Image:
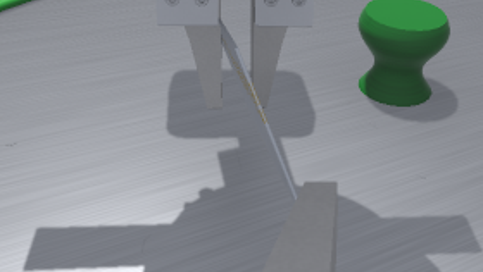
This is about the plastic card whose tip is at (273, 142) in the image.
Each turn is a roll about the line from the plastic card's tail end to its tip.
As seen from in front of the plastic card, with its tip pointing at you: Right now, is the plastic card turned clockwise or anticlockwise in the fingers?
Anticlockwise

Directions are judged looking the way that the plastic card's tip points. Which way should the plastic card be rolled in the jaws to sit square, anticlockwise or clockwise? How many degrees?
20° anticlockwise

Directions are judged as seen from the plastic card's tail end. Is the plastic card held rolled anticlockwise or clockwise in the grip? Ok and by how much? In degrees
20° clockwise

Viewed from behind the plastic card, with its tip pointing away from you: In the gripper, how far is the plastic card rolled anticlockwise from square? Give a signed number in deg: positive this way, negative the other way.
-20

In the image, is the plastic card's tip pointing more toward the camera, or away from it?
Toward
